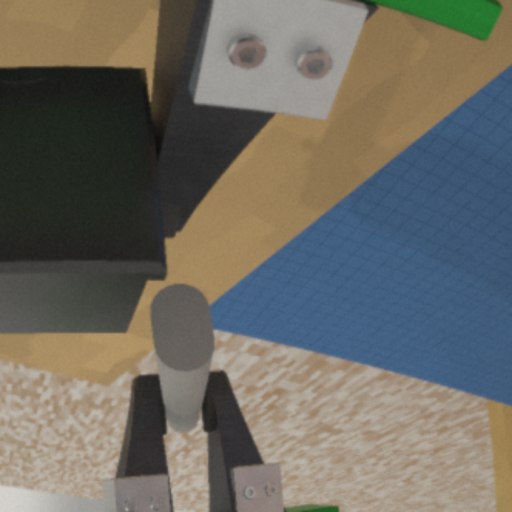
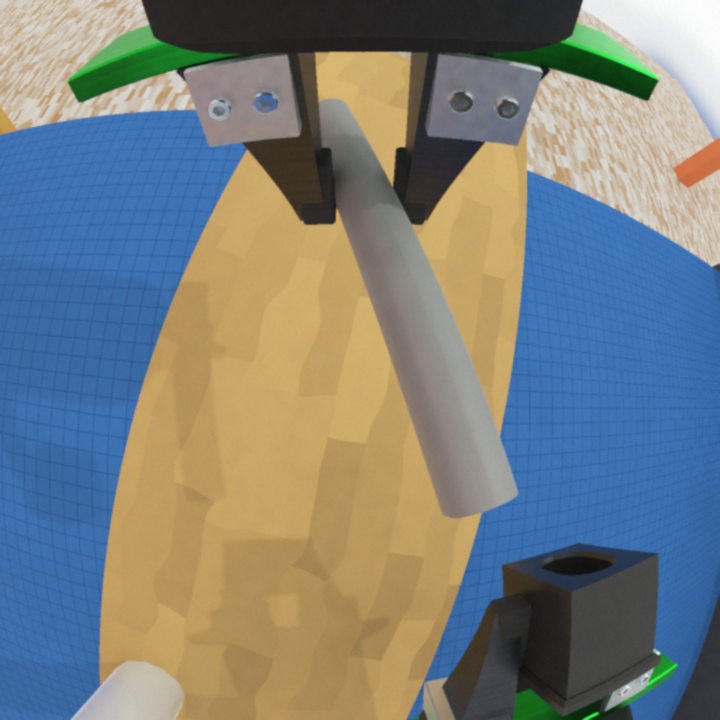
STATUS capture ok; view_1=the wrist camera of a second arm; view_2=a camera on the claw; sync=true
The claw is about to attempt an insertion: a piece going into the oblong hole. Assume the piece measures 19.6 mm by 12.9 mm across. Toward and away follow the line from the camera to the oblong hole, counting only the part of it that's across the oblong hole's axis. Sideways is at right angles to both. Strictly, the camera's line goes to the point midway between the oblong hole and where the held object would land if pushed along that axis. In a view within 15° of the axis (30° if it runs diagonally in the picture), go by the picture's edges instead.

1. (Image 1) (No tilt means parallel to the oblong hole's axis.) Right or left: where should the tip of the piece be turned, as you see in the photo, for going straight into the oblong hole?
right
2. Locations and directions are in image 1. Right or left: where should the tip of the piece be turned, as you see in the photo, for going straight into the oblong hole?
right
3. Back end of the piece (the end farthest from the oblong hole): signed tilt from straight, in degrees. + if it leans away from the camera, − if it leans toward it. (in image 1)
4°
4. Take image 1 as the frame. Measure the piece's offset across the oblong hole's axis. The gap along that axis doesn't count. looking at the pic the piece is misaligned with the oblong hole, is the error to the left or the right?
to the right
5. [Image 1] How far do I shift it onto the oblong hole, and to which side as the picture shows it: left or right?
28.2 mm to the left
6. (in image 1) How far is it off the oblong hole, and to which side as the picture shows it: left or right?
28.2 mm to the right
